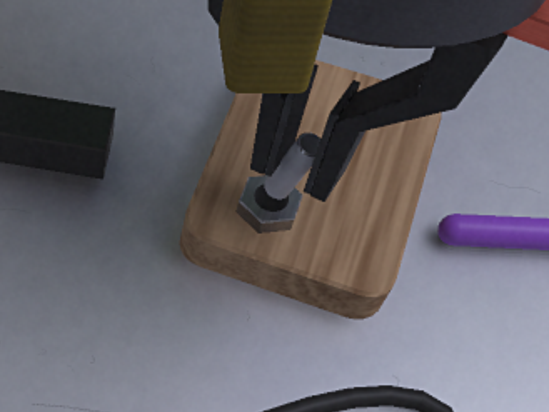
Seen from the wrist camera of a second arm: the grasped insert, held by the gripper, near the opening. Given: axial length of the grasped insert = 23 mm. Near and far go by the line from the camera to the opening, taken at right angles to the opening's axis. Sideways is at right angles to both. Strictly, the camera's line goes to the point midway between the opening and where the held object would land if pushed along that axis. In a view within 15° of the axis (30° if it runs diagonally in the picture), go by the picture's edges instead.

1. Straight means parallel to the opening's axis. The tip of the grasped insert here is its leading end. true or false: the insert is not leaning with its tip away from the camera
false
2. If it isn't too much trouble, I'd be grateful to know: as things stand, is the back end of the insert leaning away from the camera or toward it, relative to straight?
Toward
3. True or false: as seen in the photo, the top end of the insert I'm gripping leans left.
False
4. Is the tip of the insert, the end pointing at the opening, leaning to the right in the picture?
No
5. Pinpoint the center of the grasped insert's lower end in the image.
(277, 187)
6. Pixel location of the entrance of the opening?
(271, 197)
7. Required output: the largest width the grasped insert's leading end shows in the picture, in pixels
27 px
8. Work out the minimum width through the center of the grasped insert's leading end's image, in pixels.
22 px
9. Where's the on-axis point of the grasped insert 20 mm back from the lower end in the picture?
(306, 150)
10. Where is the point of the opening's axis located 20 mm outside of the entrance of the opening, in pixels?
(286, 153)
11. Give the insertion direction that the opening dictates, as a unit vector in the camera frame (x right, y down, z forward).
[-0.01, 0.49, 0.87]
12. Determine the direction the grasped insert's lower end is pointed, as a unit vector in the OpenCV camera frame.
[-0.18, 0.38, 0.91]
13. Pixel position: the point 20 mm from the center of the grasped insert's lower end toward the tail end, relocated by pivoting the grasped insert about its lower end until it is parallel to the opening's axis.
(293, 142)
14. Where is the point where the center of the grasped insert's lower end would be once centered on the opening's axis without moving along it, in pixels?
(274, 187)
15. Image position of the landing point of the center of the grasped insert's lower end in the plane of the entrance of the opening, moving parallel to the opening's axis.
(273, 197)
